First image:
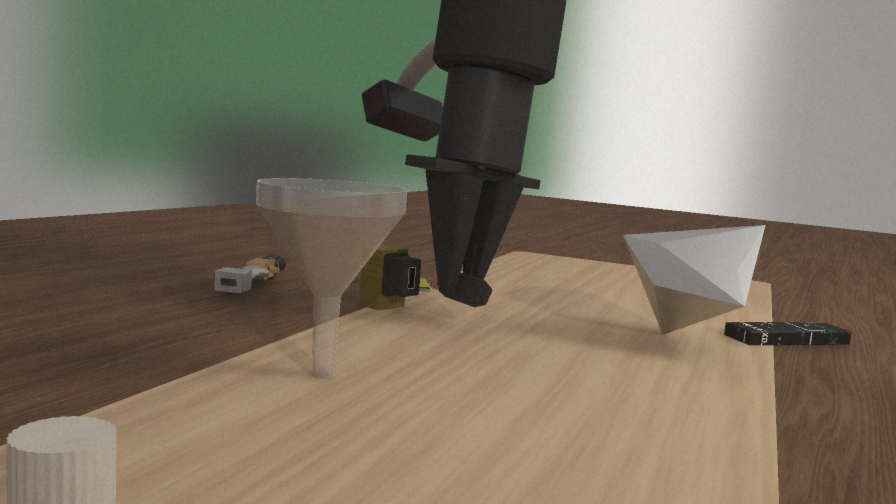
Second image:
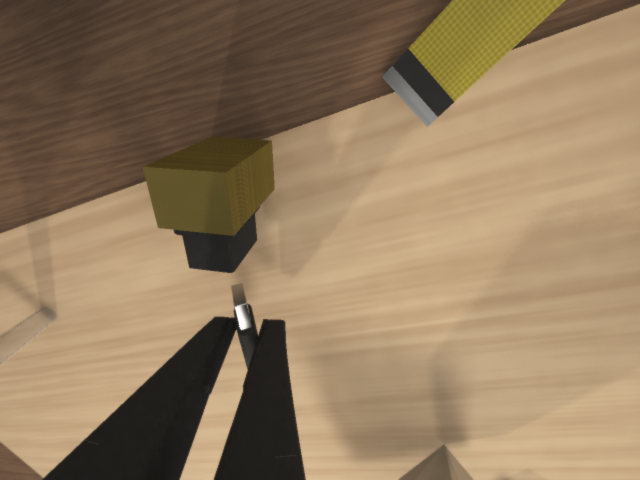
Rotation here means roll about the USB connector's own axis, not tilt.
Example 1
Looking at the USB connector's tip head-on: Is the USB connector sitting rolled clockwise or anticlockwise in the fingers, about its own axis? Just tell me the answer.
Anticlockwise
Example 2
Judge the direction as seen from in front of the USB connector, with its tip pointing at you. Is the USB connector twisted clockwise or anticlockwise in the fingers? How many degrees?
Anticlockwise, 22 deg
